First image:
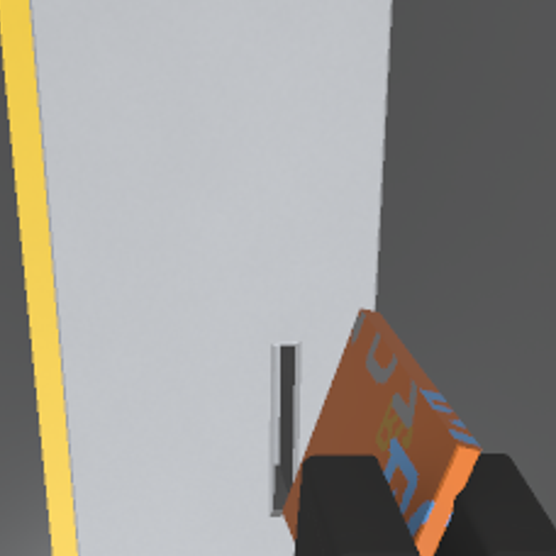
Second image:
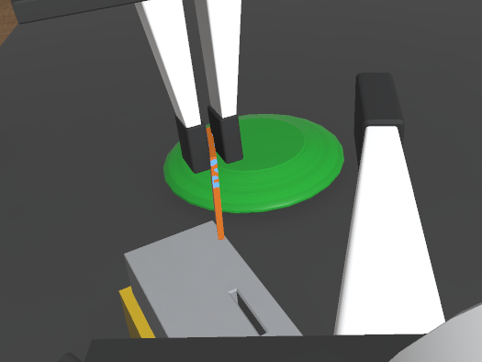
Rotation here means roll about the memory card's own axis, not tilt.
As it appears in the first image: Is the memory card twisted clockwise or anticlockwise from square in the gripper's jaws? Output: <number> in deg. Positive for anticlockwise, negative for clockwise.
-15
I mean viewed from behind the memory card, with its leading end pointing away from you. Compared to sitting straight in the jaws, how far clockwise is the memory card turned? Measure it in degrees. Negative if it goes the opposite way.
15
